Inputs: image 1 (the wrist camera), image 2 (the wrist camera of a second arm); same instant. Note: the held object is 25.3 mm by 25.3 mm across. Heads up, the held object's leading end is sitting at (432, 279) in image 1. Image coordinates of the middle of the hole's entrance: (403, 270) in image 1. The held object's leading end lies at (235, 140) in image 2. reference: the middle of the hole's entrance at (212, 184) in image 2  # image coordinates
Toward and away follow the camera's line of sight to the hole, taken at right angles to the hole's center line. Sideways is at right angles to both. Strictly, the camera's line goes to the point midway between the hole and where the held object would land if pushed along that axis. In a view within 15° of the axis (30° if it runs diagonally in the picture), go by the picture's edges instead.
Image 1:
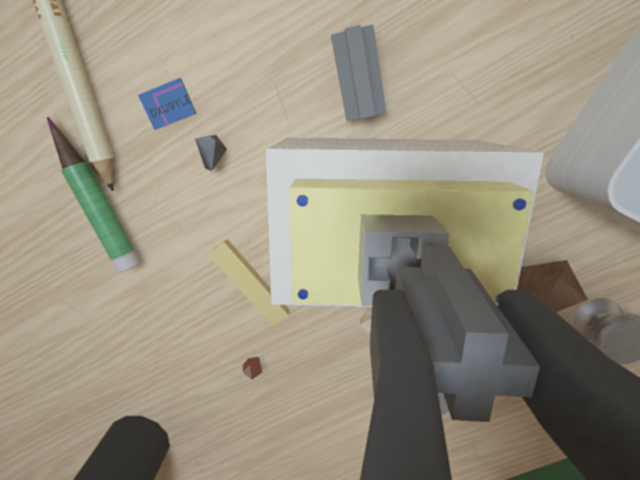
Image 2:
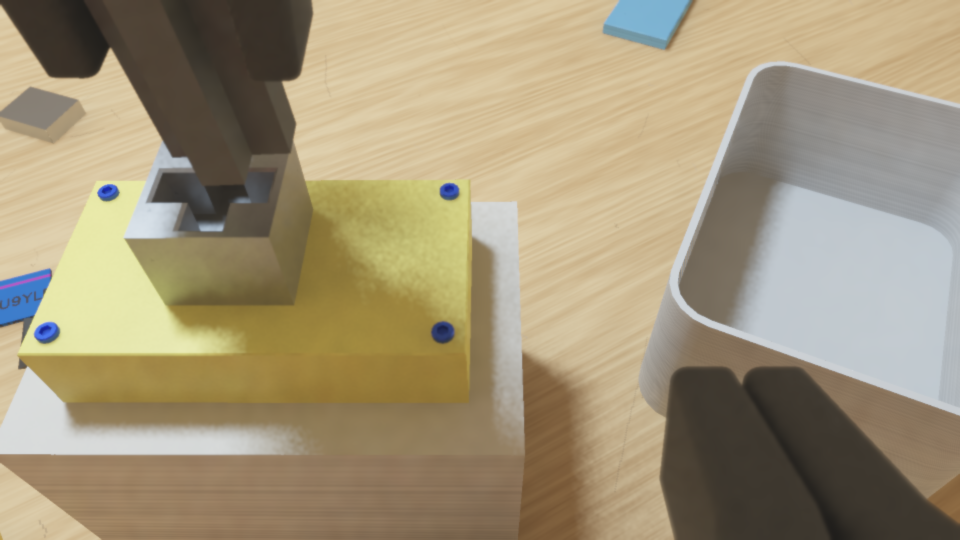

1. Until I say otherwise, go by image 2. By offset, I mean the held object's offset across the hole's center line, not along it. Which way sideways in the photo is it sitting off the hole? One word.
right
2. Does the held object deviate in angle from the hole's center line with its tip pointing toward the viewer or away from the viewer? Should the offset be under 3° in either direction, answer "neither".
neither
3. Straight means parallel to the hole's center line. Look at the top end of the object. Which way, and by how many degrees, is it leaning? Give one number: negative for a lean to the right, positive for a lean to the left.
+2.9°
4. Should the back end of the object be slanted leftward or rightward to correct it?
It should be slanted rightward.
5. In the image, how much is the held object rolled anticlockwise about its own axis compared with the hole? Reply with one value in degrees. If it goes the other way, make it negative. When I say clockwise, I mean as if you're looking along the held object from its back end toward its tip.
0.6
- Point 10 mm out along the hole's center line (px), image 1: (408, 282)
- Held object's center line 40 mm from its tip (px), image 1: (465, 352)
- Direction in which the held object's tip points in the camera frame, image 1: [0.07, -0.36, 0.93]
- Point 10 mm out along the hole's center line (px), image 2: (198, 152)
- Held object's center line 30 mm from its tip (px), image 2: (181, 21)
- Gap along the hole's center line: 11.4 mm
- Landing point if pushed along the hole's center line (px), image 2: (249, 178)
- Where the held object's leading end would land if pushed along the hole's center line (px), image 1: (424, 266)
